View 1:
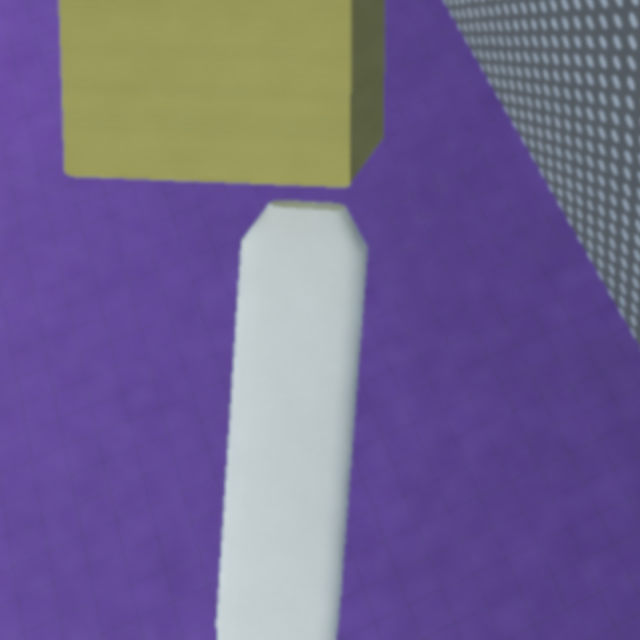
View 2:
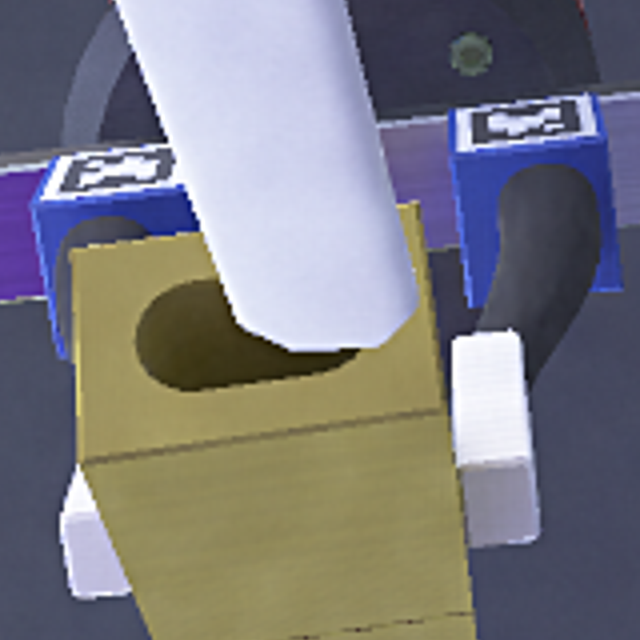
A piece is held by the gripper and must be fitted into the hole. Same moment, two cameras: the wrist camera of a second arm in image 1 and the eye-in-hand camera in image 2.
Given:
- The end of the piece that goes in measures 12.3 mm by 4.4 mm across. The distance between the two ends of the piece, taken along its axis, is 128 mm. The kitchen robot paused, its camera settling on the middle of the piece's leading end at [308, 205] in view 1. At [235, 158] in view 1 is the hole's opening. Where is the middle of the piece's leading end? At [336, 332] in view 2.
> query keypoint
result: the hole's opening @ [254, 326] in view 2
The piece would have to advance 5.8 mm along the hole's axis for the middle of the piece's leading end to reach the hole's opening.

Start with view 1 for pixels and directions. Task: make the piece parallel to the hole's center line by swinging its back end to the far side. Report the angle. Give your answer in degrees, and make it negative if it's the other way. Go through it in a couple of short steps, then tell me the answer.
Leading end at [308, 205]
30 mm back along its center line: [287, 491]
If it were straight, that would be at [307, 486]
The difference has a component of 3.4 px to the near side
At about 5.06 px/mm, that's 3.4 / 5.06 = 0.7 mm
Its back end leans asin(0.7 / 30) = 1° that way, so its leading end points to the far side
So: 1

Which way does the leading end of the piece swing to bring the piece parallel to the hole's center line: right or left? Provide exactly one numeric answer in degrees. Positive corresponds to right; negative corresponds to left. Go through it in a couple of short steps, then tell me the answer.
Leading end at [308, 205]
30 mm back along its center line: [287, 491]
If it were straight, that would be at [307, 486]
The difference has a component of 20.5 px left
At about 10.02 px/mm, that's 20.5 / 10.02 = 2.0 mm
Its back end leans asin(2.0 / 30) = 4° that way, so its leading end points right
So: -4

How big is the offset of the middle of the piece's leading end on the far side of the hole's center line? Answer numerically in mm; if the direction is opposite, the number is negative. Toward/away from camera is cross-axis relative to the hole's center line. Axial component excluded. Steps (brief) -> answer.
View 1: leading end at [308, 205], hole at [235, 158]
View 2: leading end at [336, 332], hole at [254, 326]
Let g be the gap along the axis, d the offset away from view 1's camera, and s the offset to the right in view 1
s ≈ 6.8 mm
In view 1 it looks 4.9 mm out along the axis: 0.97 g - 0.25 d + 0.01 s = 4.9
In view 2 it looks -1.7 mm out along the axis: 0.49 g - 0.8 d - 0.34 s = -1.7
Solving: g = 5.7 mm, d = 2.7 mm
So: 2.7

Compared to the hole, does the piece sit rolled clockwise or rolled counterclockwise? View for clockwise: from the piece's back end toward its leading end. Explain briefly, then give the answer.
Across its leading end, its midline runs from [270, 203] to [345, 207]
Matched to the hole, that would run from [271, 201] to [344, 209]
So it's rolled about 8° clockwise
So: Clockwise
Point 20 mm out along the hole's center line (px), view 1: [237, 357]
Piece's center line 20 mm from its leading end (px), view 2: [283, 166]
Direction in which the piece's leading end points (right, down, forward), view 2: [0.06, 0.59, 0.81]
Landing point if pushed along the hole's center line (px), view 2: [344, 371]
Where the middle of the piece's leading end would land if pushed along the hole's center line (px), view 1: [308, 148]

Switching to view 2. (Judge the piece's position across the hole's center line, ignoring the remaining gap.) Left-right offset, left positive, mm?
-5.3 mm

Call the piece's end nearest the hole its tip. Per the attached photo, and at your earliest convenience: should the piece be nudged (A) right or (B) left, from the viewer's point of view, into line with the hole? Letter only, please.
B

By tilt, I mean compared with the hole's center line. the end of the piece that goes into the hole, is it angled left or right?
right

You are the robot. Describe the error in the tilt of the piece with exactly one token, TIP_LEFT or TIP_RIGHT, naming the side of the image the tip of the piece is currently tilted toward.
TIP_RIGHT
